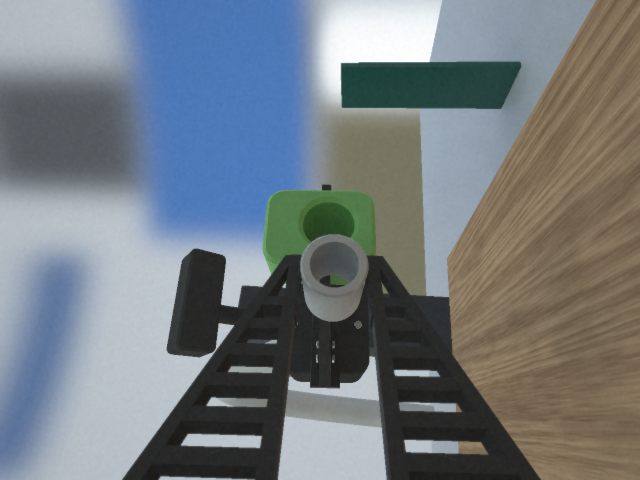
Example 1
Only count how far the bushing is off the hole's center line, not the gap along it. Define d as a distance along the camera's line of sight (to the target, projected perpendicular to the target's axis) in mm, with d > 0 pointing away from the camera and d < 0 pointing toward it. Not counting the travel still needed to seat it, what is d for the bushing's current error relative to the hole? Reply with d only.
-32.6
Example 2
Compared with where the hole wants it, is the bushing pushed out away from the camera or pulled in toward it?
Pulled in
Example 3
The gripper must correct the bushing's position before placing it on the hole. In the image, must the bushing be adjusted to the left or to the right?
To the left
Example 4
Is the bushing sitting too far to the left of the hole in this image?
No
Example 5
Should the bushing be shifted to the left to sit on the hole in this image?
Yes
